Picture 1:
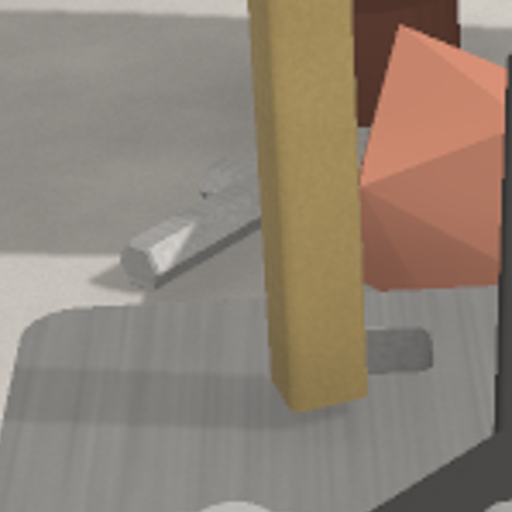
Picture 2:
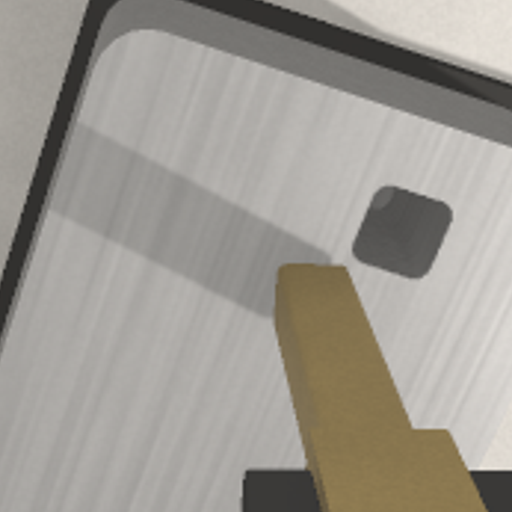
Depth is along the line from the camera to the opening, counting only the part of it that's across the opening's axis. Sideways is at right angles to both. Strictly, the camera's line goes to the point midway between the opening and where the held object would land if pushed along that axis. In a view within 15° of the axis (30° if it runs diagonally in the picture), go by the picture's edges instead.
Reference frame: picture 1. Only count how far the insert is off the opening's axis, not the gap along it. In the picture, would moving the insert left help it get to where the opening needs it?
No
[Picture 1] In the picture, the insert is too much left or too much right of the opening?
Too much left
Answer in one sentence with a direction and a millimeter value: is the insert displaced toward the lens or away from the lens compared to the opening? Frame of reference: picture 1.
It is displaced 11.4 mm toward the lens.
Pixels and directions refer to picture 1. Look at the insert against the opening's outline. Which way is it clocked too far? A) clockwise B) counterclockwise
B
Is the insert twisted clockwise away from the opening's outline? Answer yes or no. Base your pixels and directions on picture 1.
No
